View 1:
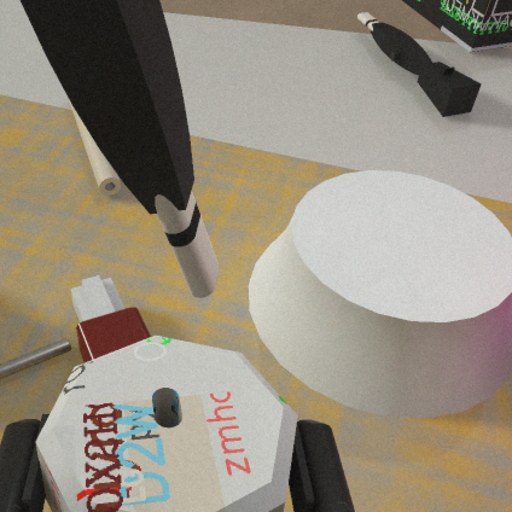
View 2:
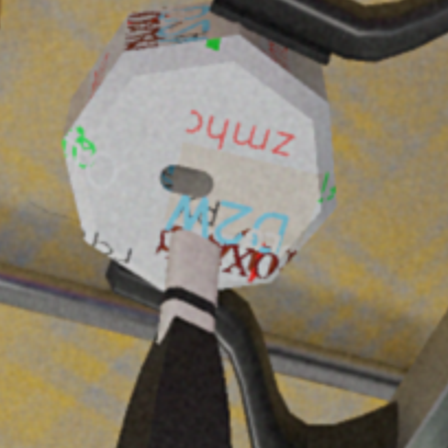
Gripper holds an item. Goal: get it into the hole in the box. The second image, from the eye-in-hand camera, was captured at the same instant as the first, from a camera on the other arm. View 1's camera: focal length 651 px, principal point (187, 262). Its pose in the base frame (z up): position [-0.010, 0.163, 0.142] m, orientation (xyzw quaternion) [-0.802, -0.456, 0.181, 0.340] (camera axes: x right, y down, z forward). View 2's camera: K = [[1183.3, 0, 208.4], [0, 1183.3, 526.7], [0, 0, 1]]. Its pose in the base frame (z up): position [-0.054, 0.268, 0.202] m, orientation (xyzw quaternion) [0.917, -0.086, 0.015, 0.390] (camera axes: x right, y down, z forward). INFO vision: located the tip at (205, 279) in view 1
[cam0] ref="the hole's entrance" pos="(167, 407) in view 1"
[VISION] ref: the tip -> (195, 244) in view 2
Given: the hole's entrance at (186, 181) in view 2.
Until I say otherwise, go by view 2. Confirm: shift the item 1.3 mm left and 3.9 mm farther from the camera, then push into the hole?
Not yet. Swing the item's rear end 4° right and 19° closer to the camera, pivoting on its tip. Turn it 20° counterclockwise, as seen from its rear end. Then make that move, and guide it straight in.
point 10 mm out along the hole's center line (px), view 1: (168, 358)
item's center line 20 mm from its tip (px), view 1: (150, 140)
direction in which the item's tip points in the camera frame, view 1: [0.29, 0.71, 0.64]
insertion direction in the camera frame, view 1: [-0.04, 0.78, 0.62]
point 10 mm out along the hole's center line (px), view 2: (185, 218)
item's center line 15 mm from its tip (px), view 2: (184, 350)
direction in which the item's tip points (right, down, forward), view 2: [0.08, -0.87, 0.48]
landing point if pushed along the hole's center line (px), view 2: (197, 153)
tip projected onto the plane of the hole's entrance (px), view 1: (195, 406)
